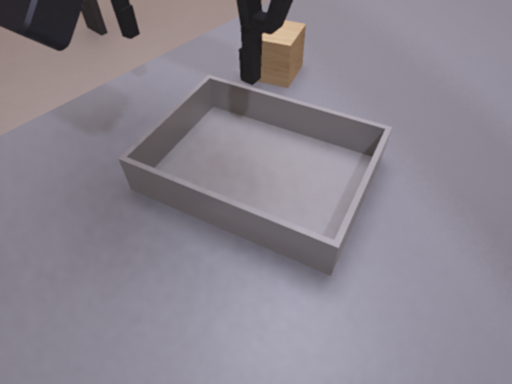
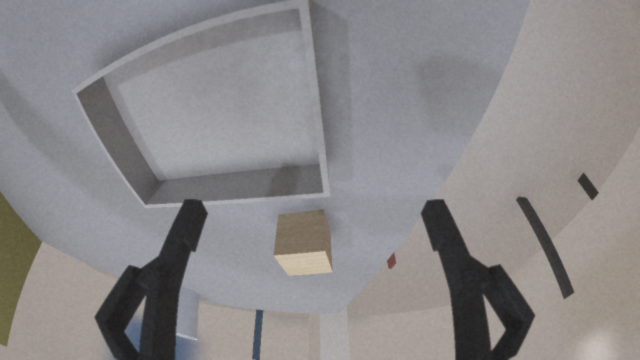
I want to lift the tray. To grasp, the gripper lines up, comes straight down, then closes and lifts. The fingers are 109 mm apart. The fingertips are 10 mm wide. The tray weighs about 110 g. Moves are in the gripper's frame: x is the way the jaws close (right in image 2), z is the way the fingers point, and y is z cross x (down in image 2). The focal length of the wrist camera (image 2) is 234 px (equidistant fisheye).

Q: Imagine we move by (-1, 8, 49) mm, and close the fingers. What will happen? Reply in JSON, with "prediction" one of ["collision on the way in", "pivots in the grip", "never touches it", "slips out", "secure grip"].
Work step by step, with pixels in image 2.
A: Open fingertips: (231, 157) and (394, 157)
Their height above the table: 21 mm
Way in: clear.
The fingers overlap it by 12 mm from their tips.
Width at the pads: 4 mm
Once gripped, the pads press on it about 5° from head-on.
Weight: about 110 g
Center of mass: (198, 118), 88 mm horizontally from the middle of where it's gripped
The pads can hold that.
Answer: {"prediction": "secure grip"}
